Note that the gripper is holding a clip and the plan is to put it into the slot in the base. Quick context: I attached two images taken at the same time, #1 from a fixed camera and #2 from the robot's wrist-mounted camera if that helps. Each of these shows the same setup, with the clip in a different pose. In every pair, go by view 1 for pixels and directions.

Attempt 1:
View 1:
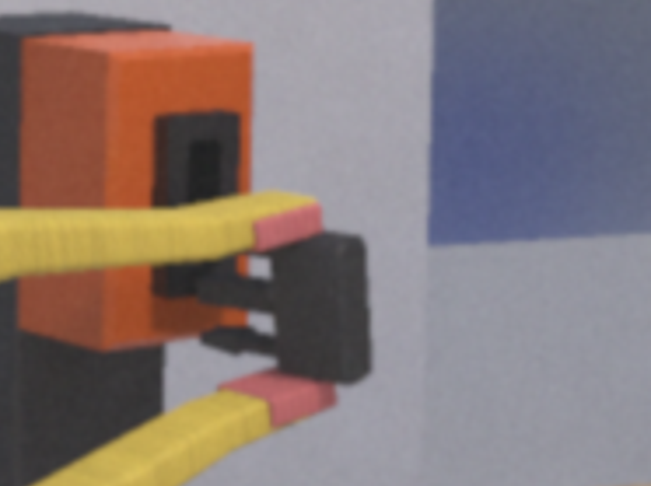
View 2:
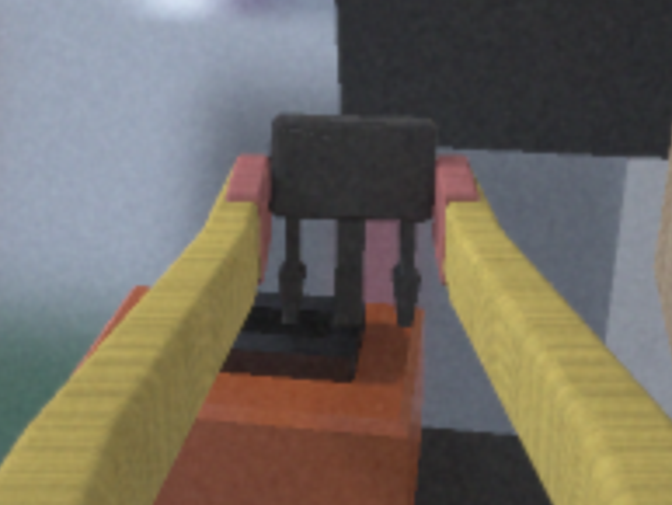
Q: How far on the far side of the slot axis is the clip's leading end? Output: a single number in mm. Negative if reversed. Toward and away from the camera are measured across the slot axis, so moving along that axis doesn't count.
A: 4
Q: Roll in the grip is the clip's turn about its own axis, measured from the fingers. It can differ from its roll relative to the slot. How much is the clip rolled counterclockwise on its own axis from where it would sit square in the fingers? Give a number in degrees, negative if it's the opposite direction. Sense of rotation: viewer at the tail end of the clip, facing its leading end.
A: 0.2
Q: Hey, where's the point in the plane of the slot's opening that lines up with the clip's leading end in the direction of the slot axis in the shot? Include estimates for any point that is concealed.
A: (202, 285)
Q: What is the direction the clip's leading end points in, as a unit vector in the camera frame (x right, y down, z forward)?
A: [-0.73, -0.06, 0.68]

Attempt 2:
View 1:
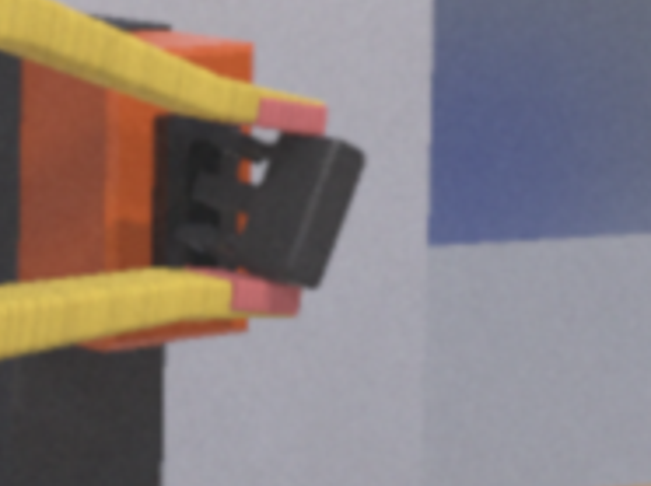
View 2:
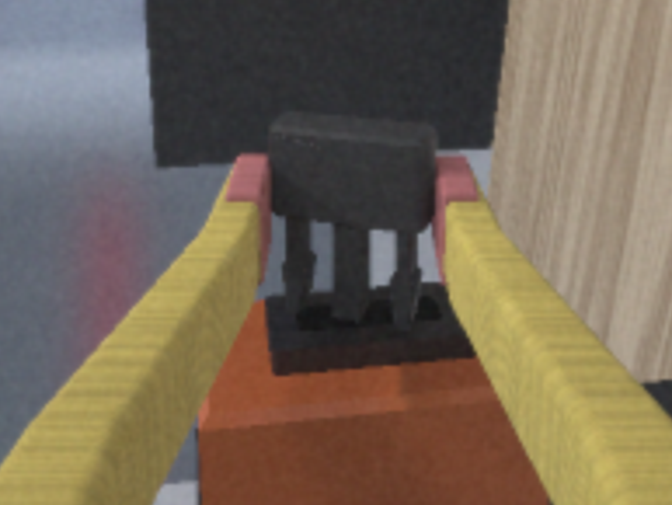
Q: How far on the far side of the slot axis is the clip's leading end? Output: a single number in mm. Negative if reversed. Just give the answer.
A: -1
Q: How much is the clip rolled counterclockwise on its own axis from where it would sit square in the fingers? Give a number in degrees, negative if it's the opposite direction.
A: -16.5
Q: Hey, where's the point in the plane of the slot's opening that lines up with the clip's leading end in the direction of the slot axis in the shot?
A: (204, 189)
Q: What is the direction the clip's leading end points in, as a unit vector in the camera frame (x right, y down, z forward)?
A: [-0.55, -0.06, 0.83]
